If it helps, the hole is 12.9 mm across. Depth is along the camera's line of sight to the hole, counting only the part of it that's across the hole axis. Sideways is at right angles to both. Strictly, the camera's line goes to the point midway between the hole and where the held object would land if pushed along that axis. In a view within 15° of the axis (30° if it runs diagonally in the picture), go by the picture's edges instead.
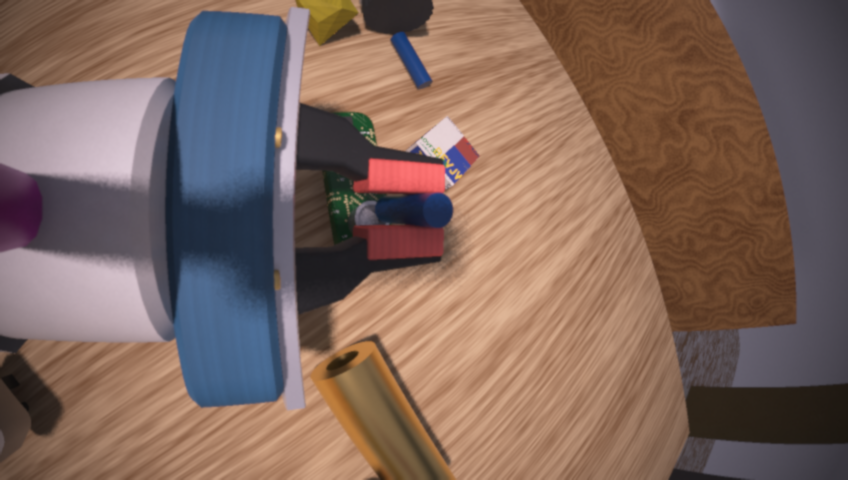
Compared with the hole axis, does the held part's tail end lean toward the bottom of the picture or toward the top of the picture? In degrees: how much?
Down, 12°
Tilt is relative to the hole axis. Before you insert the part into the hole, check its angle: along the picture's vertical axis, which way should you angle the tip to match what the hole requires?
Down
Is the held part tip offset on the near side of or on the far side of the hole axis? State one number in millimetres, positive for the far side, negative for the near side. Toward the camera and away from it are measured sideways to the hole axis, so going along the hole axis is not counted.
-1
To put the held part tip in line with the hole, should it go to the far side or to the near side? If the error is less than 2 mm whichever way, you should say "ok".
ok
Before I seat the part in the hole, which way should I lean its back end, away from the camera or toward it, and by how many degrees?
Away from the camera, by 7 degrees.
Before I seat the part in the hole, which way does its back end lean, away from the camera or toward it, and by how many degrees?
Toward the camera, by 7 degrees.
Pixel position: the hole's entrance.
(372, 218)
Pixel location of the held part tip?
(387, 209)
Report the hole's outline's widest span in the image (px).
30 px
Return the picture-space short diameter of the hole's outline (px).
27 px
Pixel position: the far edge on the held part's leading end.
(398, 203)
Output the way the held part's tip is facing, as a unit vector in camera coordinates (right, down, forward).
[-0.48, -0.07, 0.87]
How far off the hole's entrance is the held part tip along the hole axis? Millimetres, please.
18 mm
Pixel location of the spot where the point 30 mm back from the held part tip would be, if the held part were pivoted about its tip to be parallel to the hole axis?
(426, 187)
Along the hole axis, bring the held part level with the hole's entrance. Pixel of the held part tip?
(370, 219)
